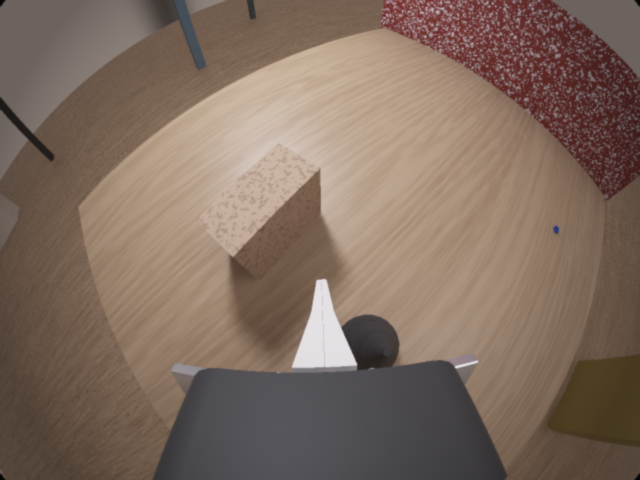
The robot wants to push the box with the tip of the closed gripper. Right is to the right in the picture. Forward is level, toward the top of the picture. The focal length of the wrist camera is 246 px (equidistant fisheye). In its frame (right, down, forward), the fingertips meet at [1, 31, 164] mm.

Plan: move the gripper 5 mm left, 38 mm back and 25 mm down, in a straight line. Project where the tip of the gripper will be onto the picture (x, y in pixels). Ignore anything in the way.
[315, 341]

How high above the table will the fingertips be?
23 mm

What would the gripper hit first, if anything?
Nothing
